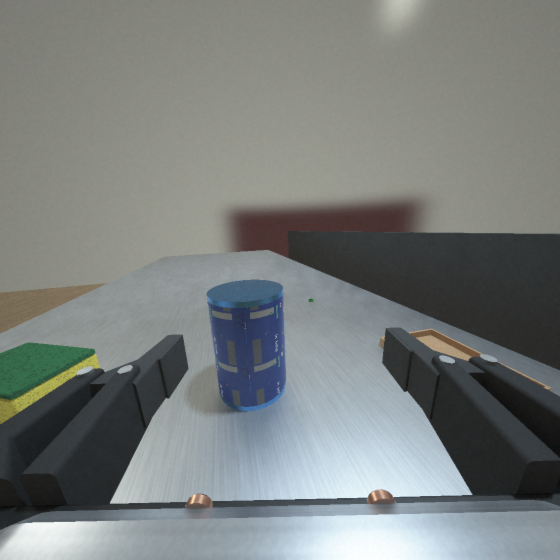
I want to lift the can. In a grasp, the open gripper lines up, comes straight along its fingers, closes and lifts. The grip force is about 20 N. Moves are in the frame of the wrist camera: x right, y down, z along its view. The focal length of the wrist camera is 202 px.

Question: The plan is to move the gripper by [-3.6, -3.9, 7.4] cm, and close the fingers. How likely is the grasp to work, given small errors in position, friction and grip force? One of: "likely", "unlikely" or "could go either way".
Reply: unlikely
